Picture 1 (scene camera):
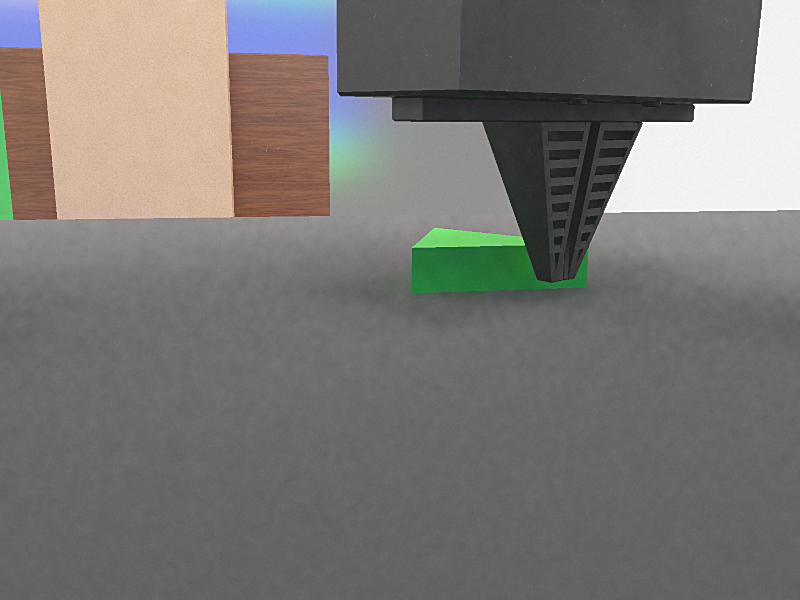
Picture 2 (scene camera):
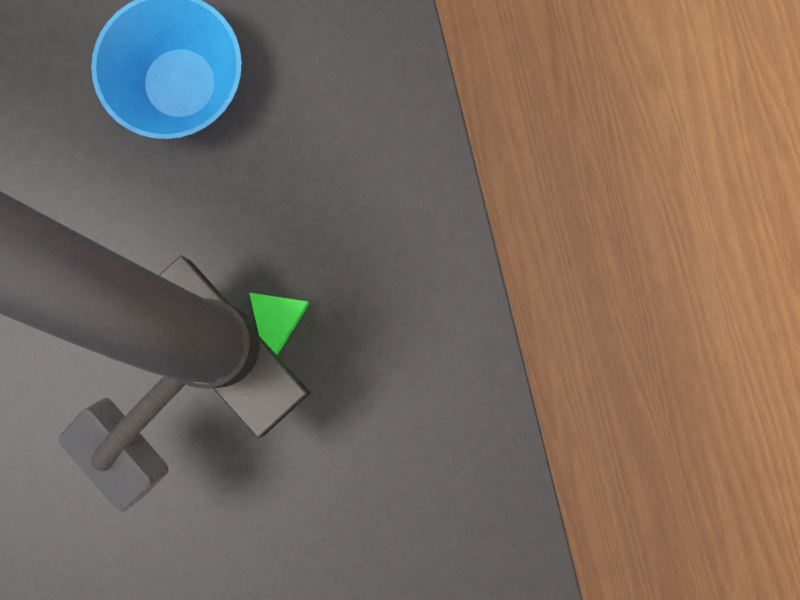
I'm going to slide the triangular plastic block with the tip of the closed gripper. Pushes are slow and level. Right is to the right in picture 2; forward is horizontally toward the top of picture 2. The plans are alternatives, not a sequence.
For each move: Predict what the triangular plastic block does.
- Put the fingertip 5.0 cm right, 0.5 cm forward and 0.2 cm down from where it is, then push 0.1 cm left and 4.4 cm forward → It slides, and turns counterclockwise by about 25° (seen from above).
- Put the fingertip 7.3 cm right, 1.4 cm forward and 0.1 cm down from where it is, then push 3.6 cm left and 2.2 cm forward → It slides, and turns counterclockwise by about 35° (seen from above).
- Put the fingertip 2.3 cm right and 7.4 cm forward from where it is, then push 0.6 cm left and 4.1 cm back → It slides, and turns counterclockwise by about 20° (seen from above).
